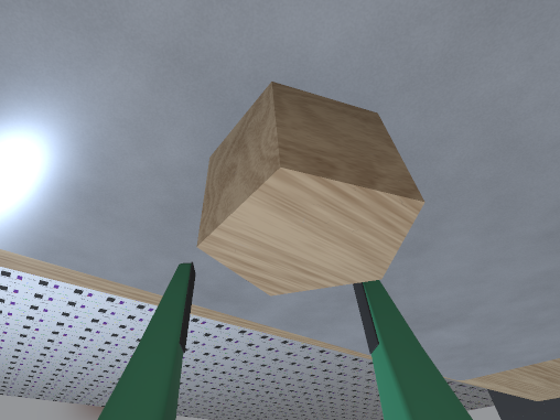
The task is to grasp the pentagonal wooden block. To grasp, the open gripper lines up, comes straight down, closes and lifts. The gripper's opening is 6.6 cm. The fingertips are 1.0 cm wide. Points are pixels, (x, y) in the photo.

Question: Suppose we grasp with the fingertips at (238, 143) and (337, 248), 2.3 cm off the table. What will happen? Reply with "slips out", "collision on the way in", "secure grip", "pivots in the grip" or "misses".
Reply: secure grip
